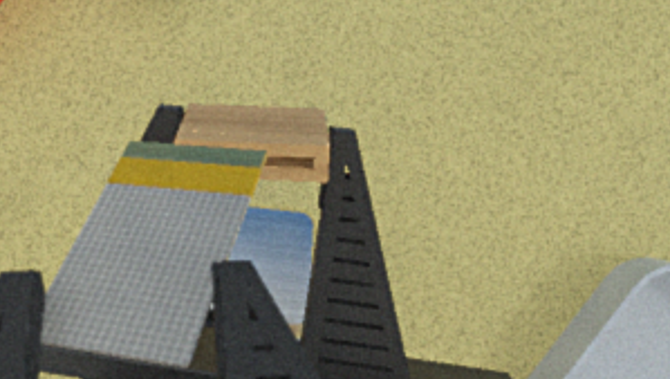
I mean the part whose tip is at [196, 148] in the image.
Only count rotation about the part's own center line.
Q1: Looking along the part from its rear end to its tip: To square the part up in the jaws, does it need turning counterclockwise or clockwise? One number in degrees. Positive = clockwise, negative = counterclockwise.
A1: 10
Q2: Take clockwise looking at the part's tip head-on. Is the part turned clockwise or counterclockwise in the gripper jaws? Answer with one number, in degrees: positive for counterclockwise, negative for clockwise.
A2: -10
